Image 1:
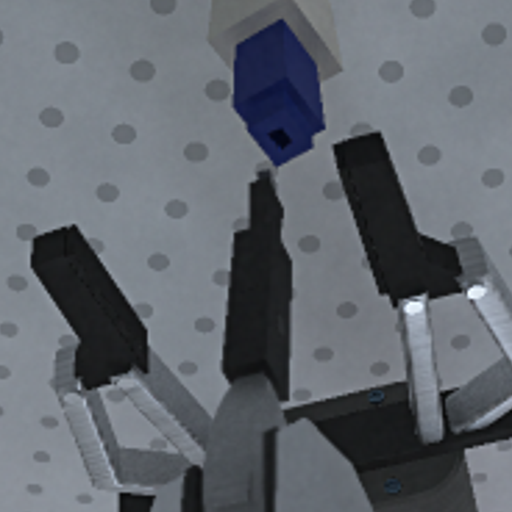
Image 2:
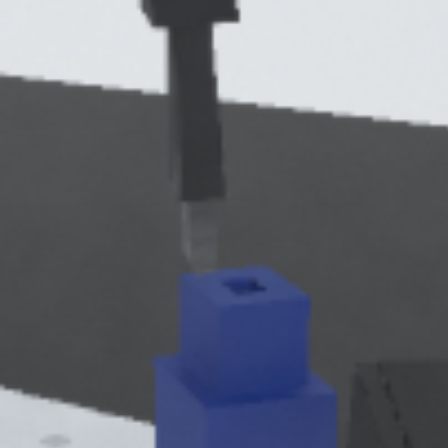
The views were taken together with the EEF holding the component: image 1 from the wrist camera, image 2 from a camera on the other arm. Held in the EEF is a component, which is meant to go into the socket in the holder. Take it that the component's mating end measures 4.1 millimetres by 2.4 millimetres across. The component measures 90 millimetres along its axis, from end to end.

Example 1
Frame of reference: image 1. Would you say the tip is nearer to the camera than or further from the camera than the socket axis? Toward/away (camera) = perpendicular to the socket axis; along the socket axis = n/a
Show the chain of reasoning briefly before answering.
Image 1: tip at [267, 174], socket at [280, 138]
Image 2: tip at [202, 269], socket at [243, 285]
Let g be the gap along the axis, d the offset away from image 1's camera, and s the offset to the right in image 1
s ≈ -2.7 mm
In image 1 it looks 7.0 mm out along the axis: 0.49 g + 0.87 d + 0.01 s = 7.0
In image 2 it looks 1.3 mm out along the axis: 0.95 g - 0.29 d - 0.05 s = 1.3
Solving: g = 3.2 mm, d = 6.3 mm
Answer: Further
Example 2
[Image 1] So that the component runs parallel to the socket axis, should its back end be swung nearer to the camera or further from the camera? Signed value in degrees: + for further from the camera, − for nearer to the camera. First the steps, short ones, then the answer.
If it were straight, the component would be seen about 32° from end-on
It's seen about 34° from end-on
Its back end leans 34 - 32 = 2° further from the camera, so its tip points nearer to the camera
Answer: -2
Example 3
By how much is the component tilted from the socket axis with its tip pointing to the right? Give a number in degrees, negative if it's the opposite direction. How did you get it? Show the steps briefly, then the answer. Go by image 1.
Tip at [267, 174]
50 mm back along its center line: [257, 358]
If it were straight, that would be at [271, 347]
The difference has a component of 14.9 px to the left
At about 6.56 px/mm, that's 14.9 / 6.56 = 2.3 mm
Its back end leans asin(2.3 / 50) = 3° that way, so its tip points to the right
Answer: 3
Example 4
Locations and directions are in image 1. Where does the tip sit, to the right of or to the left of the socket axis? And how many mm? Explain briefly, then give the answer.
Tip at [267, 174], socket at [280, 138]
Gap along the axis ≈ 3.2 mm
Pushed straight in, it lands at [267, 166]
Its miss has a component of 13.9 px to the left
Scale that way ≈ 5.21 px/mm
Offset = 13.9 / 5.21 = 2.7 mm
Answer: Left, 2.7 mm
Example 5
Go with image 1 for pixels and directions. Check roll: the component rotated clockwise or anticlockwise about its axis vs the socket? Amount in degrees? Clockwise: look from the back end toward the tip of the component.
Hard to tell from this view: probably between 19 degrees clockwise and 17 degrees anticlockwise. I'd look again from closer, or from another side.
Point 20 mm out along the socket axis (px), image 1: [283, 194]
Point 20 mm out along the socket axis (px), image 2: [245, 68]
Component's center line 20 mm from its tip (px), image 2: [189, 46]
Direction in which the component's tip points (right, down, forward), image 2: [0.09, 0.94, 0.32]
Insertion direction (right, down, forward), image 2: [0.03, 0.96, 0.29]
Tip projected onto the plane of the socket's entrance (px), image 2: [202, 304]
